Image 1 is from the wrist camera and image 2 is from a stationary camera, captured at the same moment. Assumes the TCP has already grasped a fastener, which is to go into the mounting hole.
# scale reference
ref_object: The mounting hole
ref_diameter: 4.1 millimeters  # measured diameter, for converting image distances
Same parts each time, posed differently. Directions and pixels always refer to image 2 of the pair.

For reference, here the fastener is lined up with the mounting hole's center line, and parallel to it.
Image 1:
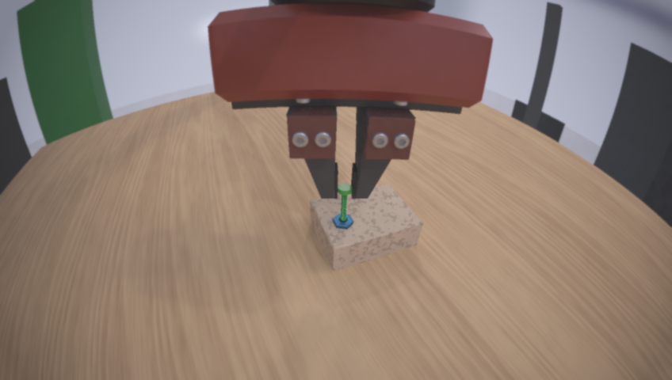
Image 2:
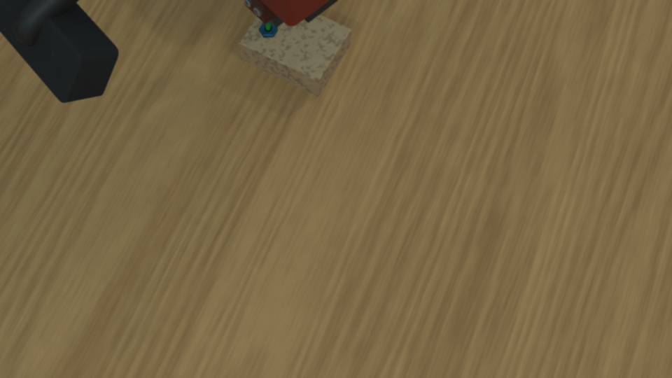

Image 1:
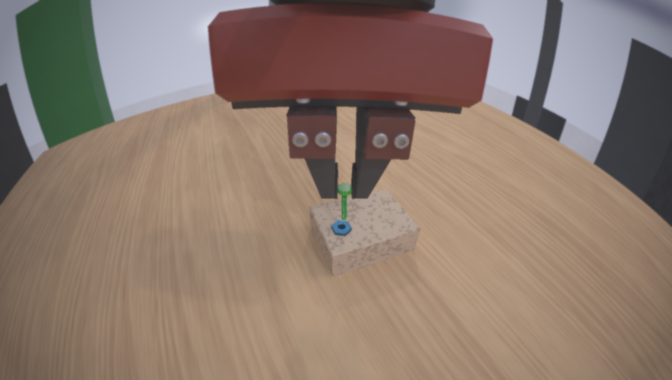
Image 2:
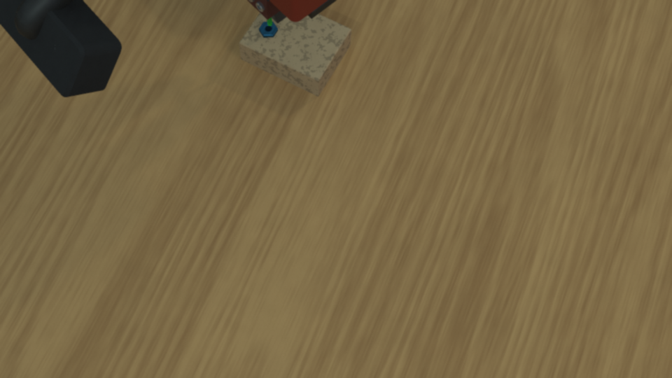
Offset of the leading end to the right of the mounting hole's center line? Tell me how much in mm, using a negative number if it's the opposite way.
1.2
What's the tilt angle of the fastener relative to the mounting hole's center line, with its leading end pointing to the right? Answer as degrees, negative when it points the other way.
1
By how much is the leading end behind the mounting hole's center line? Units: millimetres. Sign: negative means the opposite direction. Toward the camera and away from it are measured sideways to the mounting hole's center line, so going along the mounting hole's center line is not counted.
-0.7
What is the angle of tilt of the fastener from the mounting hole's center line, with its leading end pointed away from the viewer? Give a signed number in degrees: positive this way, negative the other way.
0
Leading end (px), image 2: (270, 24)
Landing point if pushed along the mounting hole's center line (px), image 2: (270, 29)

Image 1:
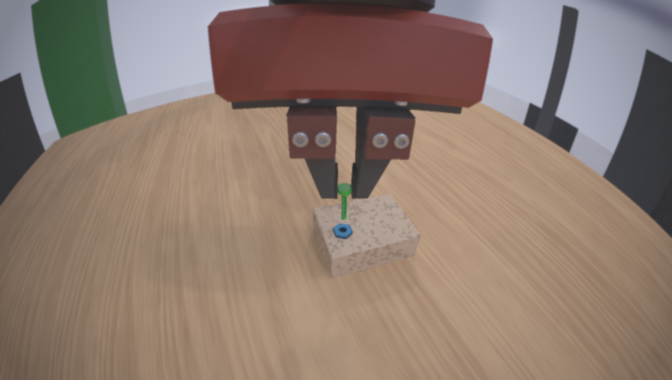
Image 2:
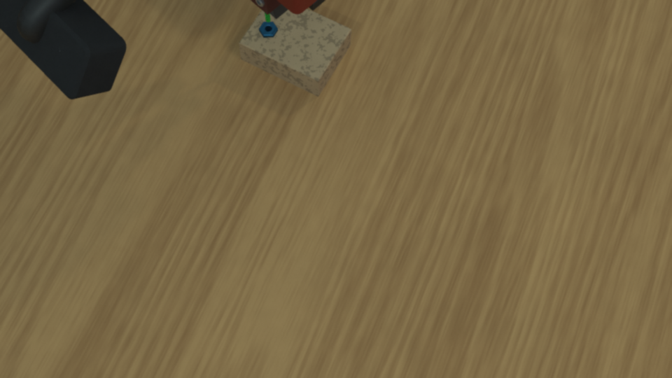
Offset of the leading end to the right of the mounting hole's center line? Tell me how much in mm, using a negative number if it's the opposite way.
0.3
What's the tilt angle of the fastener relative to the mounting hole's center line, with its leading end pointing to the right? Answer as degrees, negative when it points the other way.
2
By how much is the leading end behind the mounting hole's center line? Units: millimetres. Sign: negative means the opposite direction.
0.0
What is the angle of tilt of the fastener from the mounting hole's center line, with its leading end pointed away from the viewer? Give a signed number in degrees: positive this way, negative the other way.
0
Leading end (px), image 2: (268, 20)
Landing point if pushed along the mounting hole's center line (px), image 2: (268, 28)
